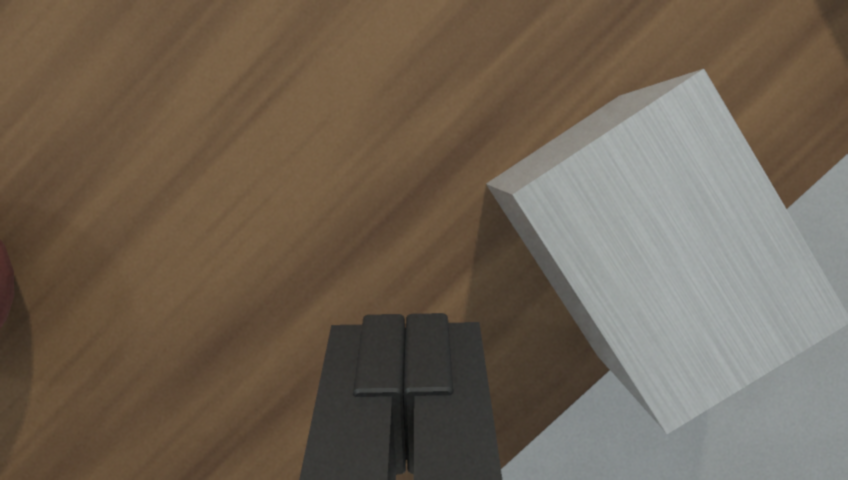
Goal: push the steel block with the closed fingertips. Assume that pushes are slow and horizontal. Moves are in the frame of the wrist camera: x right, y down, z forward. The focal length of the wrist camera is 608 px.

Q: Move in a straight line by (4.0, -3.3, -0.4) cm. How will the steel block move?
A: It slides, and turns clockwise by about 35° (seen from above).
